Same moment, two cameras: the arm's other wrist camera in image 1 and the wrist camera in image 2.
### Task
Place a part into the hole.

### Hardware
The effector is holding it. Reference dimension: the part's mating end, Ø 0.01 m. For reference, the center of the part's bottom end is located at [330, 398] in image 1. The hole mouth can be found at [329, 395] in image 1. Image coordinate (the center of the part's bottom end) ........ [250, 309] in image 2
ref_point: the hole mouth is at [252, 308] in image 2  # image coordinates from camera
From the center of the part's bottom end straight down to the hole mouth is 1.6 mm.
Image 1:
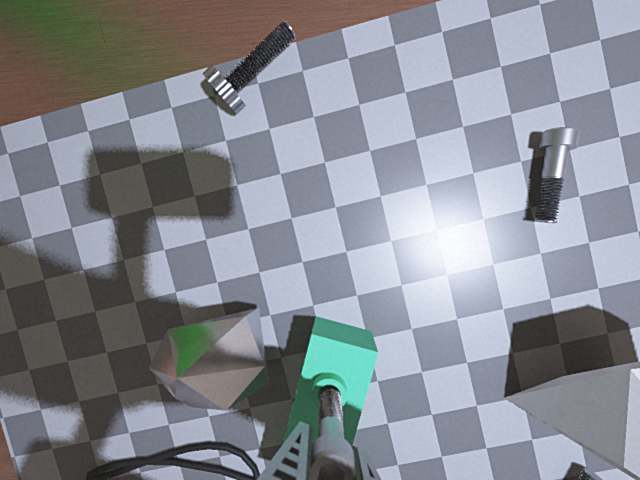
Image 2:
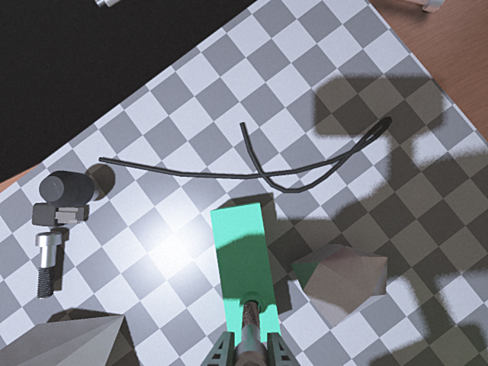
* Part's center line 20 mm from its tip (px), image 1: [330, 425]
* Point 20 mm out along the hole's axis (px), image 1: [327, 423]
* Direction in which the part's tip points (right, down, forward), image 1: [0.03, -0.01, 1.00]
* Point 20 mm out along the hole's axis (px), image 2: [252, 326]
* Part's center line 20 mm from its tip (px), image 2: [250, 330]
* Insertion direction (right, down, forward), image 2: [0.03, 0.05, 1.00]
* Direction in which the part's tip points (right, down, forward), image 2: [0.03, -0.01, 1.00]
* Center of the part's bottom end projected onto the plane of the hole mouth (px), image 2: [250, 308]
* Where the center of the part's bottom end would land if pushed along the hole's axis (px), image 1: [330, 396]

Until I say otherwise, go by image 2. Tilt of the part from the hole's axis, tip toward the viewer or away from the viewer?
Toward

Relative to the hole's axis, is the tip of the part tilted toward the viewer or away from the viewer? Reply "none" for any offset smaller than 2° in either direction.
Toward

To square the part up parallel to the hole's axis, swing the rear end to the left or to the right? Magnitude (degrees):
0°

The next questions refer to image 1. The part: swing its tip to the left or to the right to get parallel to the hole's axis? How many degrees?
1° right

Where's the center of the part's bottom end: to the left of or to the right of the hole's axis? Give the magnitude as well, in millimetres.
0.6 mm right
